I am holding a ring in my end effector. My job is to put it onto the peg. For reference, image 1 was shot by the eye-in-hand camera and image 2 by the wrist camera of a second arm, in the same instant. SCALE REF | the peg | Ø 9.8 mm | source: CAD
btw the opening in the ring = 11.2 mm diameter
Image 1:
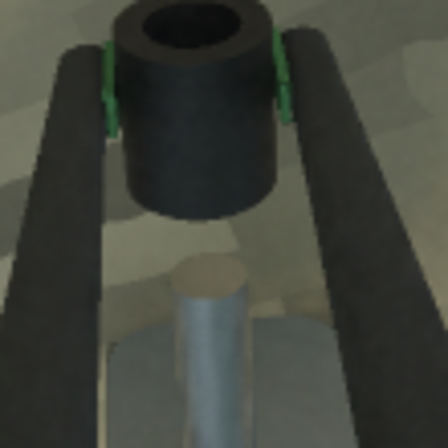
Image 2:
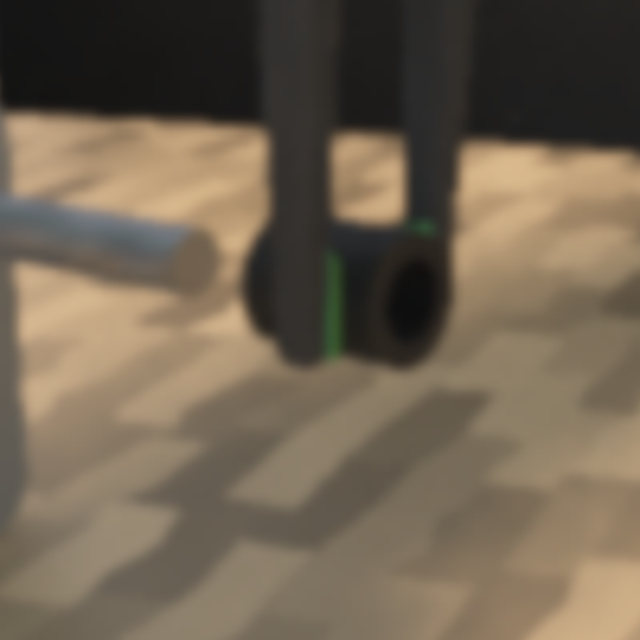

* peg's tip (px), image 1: [208, 275]
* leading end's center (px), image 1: [202, 178]
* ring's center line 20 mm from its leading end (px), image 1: [192, 36]
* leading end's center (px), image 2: [283, 275]
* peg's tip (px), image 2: [196, 263]
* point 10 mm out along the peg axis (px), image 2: [250, 273]
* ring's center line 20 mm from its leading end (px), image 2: [402, 299]
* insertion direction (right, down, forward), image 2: [-0.79, -0.18, 0.59]
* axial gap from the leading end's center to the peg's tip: 15.9 mm
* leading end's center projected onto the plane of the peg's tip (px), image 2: [196, 258]
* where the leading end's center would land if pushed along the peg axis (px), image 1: [208, 278]
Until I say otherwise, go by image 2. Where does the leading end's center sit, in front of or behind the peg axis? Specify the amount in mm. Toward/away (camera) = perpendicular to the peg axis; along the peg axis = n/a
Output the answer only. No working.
in front, 0.2 mm
